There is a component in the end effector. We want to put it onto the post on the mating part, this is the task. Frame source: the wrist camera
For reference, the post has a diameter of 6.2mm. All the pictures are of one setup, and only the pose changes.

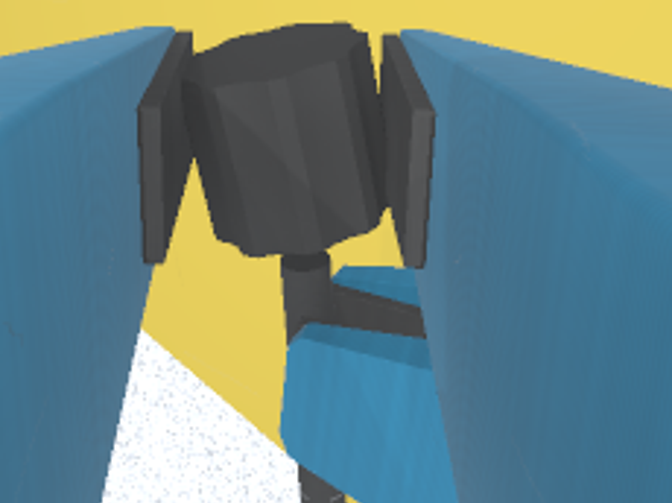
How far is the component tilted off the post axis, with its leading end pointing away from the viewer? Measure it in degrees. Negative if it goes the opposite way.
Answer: 0
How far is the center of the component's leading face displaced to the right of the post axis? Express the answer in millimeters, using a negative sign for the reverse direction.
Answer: +0.4
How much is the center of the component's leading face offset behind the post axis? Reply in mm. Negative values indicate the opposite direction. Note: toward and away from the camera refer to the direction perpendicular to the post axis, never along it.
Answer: -1.1
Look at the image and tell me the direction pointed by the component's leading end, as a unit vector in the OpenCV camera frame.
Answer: [0.20, 0.93, 0.31]

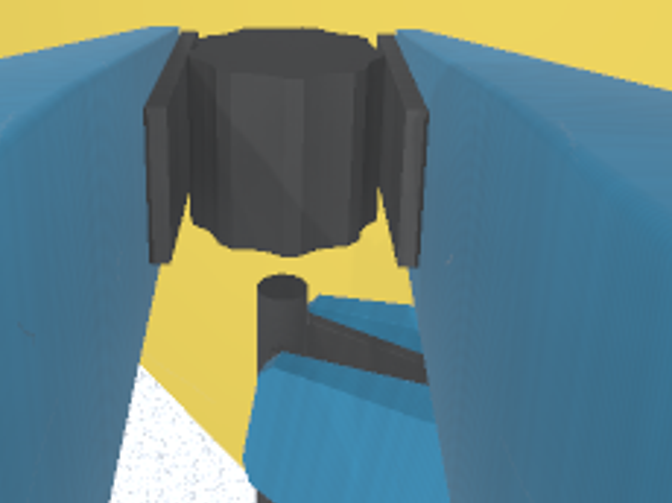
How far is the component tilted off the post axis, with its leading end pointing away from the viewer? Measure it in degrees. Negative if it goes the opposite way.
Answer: 0
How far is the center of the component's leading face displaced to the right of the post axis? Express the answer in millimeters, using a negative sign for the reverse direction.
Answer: 0.0
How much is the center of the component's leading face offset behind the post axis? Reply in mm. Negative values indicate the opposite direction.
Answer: 0.0
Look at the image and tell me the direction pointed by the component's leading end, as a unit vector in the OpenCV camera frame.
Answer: [-0.02, 0.95, 0.31]

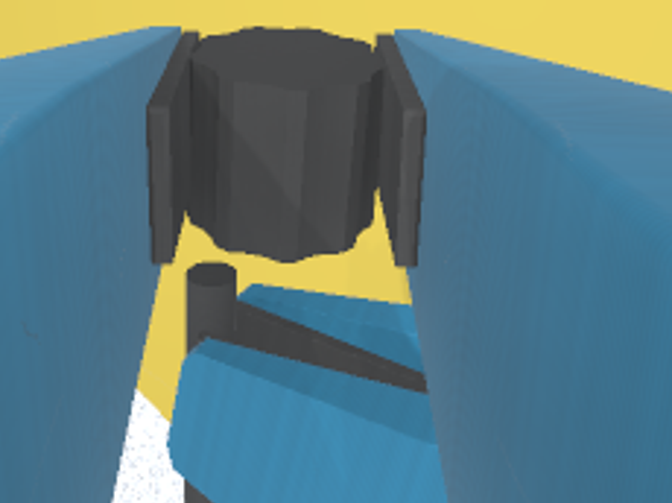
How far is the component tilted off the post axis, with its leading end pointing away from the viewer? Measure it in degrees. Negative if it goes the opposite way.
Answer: +3
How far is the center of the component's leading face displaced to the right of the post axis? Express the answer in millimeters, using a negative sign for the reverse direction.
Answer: +7.9
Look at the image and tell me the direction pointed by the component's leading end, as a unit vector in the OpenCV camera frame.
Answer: [-0.05, 0.93, 0.36]

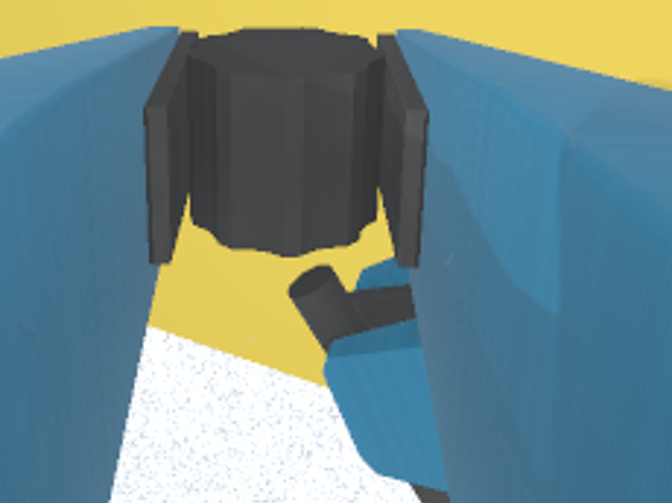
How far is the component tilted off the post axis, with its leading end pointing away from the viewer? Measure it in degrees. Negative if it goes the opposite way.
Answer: +10
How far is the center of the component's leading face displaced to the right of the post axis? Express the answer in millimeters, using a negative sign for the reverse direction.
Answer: +1.6
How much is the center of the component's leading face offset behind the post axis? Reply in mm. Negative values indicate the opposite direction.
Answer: +0.2
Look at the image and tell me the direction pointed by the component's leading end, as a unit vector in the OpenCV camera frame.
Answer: [-0.02, 0.95, 0.31]

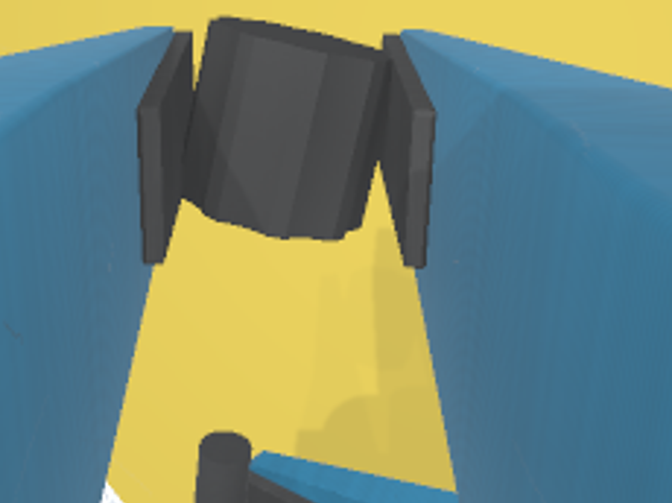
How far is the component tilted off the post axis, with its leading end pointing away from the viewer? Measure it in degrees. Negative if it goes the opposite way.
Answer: -5
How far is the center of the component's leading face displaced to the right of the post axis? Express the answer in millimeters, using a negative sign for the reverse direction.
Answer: +1.9
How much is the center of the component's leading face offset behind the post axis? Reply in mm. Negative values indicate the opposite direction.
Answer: +5.4
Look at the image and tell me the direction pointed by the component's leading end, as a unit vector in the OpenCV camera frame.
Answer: [-0.22, 0.96, 0.16]

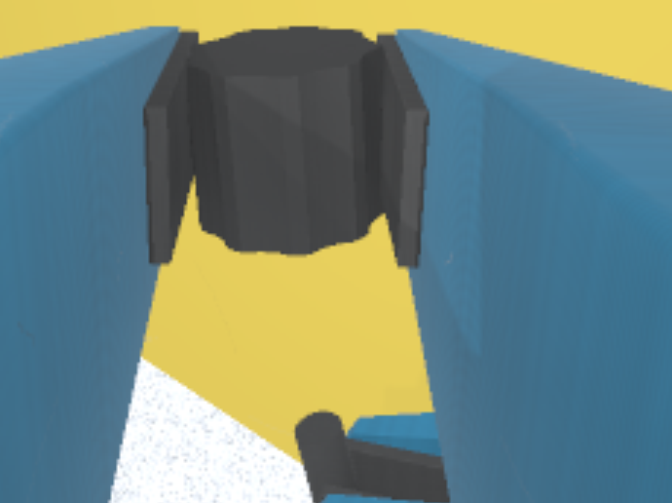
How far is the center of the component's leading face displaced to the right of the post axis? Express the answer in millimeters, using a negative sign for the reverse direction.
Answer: +3.5
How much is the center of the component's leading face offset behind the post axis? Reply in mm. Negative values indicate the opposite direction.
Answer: +0.8
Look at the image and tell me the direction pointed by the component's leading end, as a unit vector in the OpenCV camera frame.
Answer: [0.07, 0.95, 0.30]

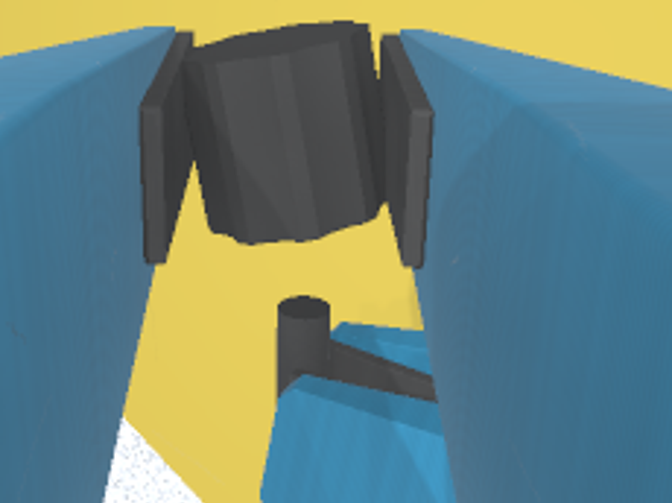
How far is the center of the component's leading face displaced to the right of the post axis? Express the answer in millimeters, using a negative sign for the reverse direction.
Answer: -0.5
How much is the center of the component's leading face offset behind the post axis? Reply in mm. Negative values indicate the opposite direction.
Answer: +2.8
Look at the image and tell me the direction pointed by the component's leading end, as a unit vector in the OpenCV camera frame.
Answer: [0.17, 0.96, 0.20]
